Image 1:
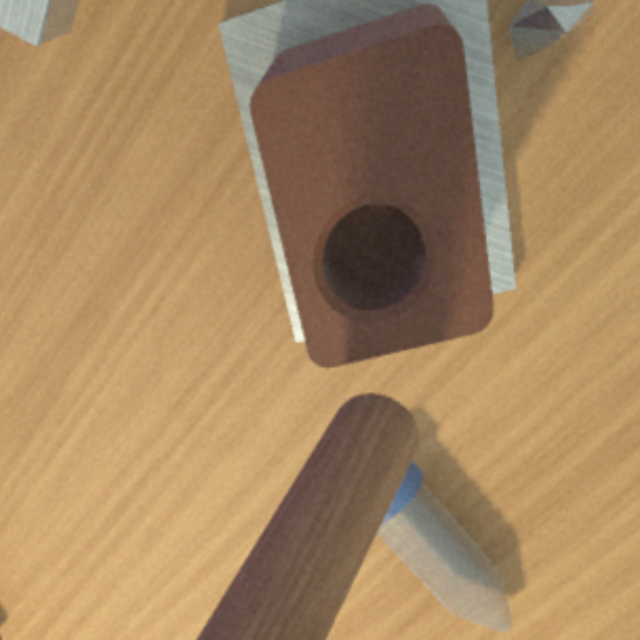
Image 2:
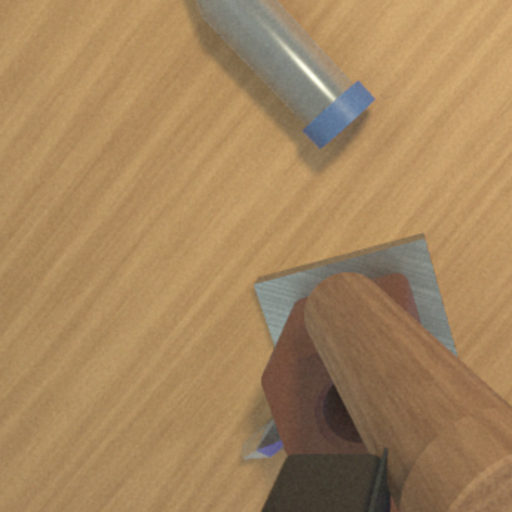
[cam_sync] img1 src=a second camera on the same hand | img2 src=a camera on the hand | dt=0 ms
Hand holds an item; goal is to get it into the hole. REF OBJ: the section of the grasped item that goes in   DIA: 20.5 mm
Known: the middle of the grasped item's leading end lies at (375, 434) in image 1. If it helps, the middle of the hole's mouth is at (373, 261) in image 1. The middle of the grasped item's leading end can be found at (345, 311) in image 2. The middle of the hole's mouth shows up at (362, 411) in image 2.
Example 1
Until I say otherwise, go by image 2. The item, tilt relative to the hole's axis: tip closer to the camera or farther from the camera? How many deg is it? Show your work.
Tip at (345, 311)
50 mm back along its center line: (397, 378)
If it were straight, that would be at (321, 415)
The difference has a component of 39.0 px closer to the camera
At about 5.03 px/mm, that's 39.0 / 5.03 = 7.8 mm
Its back end leans asin(7.8 / 50) = 9° that way, so its tip points farther from the camera
Final answer: farther, 9°
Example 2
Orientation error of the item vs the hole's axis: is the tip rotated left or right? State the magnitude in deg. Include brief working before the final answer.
Tip at (345, 311)
50 mm back along its center line: (397, 378)
If it were straight, that would be at (321, 415)
The difference has a component of 69.1 px right
At about 5.5 px/mm, that's 69.1 / 5.5 = 12.6 mm
Its back end leans asin(12.6 / 50) = 15° that way, so its tip points left
Final answer: left, 15°
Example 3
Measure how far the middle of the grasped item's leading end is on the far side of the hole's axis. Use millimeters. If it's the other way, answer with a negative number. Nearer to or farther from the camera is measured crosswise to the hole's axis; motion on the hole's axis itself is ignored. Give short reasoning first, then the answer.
Image 2: tip at (345, 311), hole at (362, 411)
Image 1: tip at (375, 434), hole at (373, 261)
Let g be the gap along the axis, d the offset away from image 2's camera, and s the offset to the right in image 2
s ≈ -8.7 mm
In image 2 it looks -23.7 mm out along the axis: 0.5 g + 0.87 d + 0.04 s = -23.7
In image 1 it looks 36.5 mm out along the axis: 0.27 g - 0.93 d - 0.25 s = 36.5
Solving: g = 11.6 mm, d = -33.5 mm
Final answer: -33.5
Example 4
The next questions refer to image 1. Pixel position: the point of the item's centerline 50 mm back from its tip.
(304, 564)
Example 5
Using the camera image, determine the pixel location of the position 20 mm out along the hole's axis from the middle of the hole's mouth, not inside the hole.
(373, 290)
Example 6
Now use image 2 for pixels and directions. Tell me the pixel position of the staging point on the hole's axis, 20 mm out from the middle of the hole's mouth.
(357, 452)
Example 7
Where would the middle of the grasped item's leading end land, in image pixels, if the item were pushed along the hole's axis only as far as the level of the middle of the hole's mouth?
(349, 296)
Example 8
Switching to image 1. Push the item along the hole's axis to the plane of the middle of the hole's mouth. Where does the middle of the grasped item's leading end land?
(374, 413)
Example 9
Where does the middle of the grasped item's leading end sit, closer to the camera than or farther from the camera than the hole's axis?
farther
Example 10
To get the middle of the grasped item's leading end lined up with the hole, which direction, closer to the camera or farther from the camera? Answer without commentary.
closer
